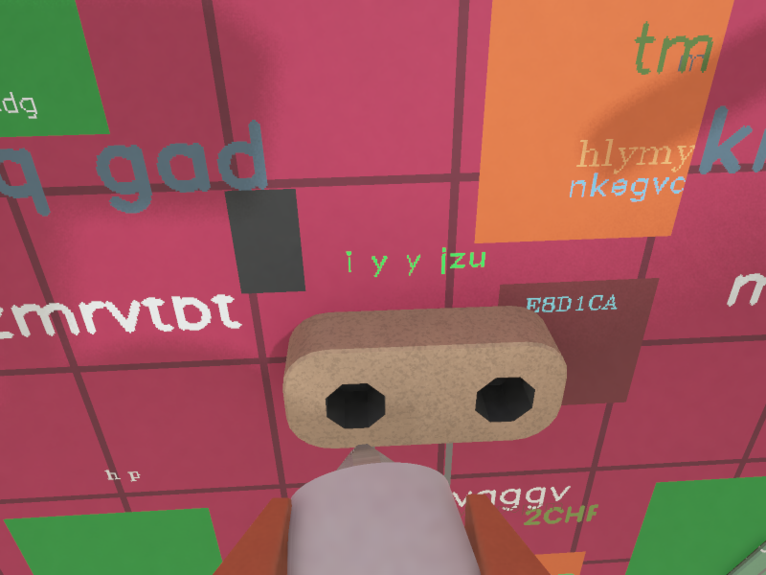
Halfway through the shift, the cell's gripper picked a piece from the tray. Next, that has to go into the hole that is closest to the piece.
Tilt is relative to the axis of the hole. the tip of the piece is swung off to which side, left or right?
left
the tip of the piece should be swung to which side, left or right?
right
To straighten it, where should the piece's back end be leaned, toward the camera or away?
It should be leaned away from the camera.
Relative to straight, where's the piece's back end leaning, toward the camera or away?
It's leaning toward the camera.
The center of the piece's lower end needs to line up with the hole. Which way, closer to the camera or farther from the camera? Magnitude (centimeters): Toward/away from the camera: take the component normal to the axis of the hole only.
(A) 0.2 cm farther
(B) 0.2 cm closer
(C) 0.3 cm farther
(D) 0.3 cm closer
D
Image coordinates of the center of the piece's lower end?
[363, 454]
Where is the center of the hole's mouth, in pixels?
[355, 406]
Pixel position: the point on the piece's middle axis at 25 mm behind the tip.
[379, 554]
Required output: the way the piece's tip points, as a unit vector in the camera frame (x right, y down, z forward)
[-0.14, -0.35, 0.93]
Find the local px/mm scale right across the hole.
4.8
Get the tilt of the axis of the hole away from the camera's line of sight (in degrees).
42°
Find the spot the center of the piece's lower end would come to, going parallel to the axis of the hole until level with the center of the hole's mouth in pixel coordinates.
[361, 417]
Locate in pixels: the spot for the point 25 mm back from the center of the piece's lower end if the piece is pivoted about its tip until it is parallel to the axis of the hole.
[366, 573]
